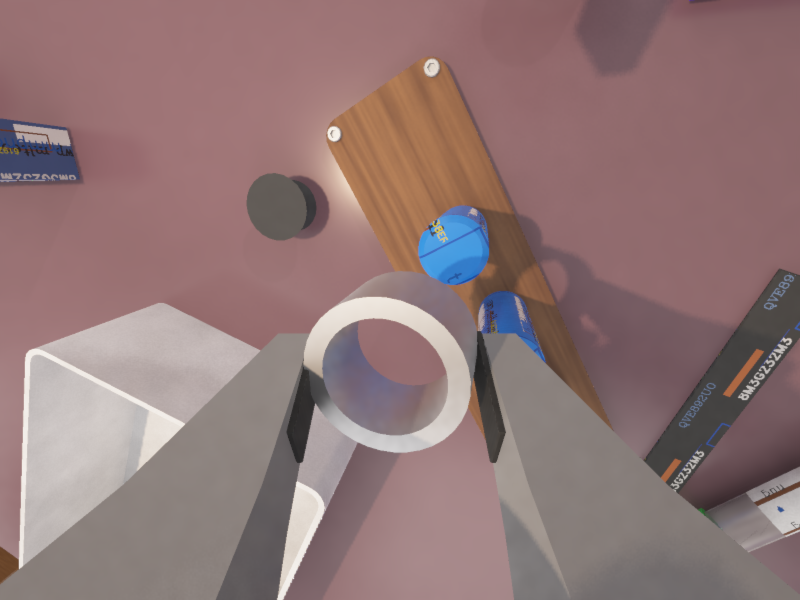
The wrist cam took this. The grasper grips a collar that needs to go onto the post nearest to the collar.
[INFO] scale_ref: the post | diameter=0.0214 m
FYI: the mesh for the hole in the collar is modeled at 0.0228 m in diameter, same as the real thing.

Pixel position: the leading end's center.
(407, 338)
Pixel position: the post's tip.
(452, 252)
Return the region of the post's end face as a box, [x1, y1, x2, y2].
[424, 222, 482, 280]
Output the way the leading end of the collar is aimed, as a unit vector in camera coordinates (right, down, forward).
[0.25, -0.32, 0.91]
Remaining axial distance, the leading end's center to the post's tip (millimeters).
Unclear from nearly end-on: about 34 to 46 mm. A look from the side would help.
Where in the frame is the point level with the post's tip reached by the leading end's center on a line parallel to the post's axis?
(430, 290)
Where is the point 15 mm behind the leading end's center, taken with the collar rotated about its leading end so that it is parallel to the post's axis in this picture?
(391, 370)
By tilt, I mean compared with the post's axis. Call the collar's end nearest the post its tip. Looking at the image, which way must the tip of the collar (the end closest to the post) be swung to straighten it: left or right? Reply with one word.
left
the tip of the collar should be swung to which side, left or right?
left
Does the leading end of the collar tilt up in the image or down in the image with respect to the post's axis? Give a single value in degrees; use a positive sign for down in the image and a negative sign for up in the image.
-1
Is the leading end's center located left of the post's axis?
yes
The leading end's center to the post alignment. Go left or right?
right
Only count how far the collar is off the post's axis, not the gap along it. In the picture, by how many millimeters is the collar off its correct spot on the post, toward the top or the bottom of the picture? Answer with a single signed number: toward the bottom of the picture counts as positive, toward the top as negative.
+12.4 mm
